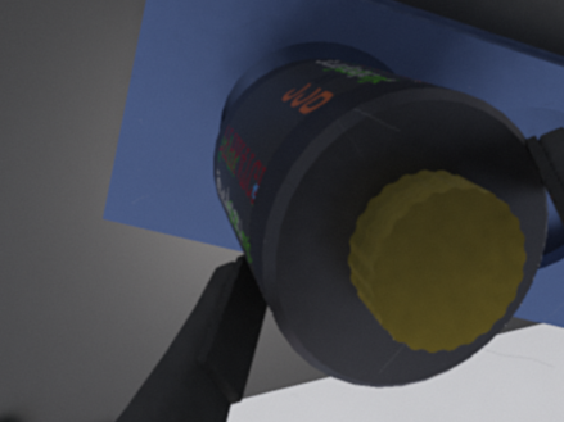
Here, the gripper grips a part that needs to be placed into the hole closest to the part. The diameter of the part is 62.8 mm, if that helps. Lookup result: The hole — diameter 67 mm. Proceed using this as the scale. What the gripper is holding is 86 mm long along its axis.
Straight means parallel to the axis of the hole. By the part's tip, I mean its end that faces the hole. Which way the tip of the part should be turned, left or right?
It should be turned to the right.
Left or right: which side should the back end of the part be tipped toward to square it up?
Left
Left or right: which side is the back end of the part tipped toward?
Right
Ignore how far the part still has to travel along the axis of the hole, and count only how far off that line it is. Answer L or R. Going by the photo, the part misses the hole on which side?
L
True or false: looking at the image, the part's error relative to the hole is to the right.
False
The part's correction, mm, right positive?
0.9 mm
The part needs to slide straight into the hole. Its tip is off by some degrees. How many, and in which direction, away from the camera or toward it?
12 degrees, away from the camera.
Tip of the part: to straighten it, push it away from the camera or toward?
Toward
